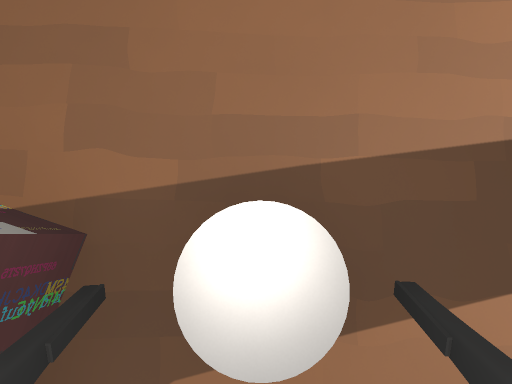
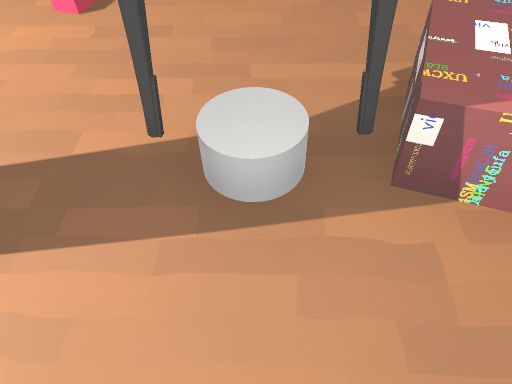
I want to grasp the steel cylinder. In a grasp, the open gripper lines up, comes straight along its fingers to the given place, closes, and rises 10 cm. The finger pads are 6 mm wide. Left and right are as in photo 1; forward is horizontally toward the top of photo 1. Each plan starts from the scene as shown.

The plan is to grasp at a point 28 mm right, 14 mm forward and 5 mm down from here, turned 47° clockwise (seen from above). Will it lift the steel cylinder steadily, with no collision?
No.

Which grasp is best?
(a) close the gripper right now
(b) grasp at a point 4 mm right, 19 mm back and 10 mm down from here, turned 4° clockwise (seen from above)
(a)

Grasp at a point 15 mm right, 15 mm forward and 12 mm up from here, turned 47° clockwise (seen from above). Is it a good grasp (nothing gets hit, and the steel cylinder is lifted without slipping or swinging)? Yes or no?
No

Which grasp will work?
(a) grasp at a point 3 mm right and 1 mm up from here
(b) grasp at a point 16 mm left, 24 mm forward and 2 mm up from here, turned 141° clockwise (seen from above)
(a)
